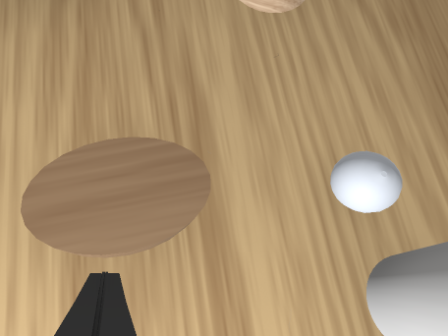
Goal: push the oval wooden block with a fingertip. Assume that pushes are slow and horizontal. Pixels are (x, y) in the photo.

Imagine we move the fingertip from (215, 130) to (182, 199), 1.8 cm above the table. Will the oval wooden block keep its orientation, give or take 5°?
No.
